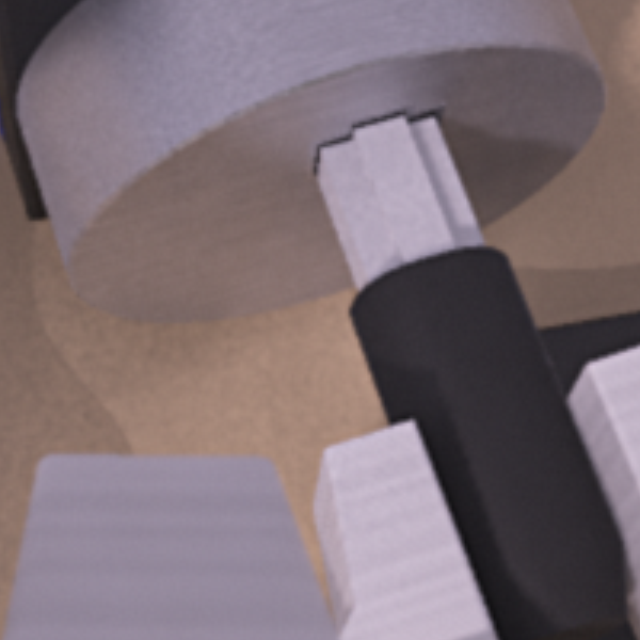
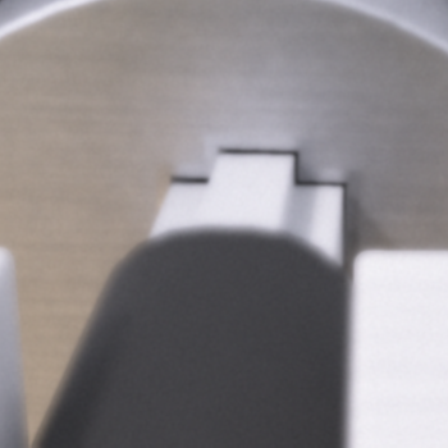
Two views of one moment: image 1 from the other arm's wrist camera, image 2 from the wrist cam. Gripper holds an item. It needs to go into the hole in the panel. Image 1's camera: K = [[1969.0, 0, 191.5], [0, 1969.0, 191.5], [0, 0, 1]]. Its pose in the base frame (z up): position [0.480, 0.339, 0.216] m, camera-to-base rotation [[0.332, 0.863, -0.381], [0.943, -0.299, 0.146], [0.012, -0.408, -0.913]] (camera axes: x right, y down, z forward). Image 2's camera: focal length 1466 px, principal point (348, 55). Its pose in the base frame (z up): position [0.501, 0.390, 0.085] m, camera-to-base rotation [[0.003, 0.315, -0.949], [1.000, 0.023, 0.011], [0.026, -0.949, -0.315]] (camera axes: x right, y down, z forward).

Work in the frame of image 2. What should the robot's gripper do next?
It's lined up and straight, so slide it straight in.
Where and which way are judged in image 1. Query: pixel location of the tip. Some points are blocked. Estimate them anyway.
(374, 146)
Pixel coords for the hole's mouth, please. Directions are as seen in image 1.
(373, 143)
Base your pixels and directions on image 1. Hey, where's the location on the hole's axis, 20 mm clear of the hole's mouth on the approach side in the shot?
(445, 326)
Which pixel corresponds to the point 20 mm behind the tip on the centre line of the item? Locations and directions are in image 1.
(444, 328)
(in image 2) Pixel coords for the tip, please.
(257, 229)
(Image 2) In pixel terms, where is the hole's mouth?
(258, 226)
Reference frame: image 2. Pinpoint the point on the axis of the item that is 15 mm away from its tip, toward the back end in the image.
(232, 333)
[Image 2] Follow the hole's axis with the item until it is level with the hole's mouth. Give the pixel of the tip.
(258, 227)
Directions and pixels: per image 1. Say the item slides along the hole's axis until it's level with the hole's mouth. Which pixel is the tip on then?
(373, 143)
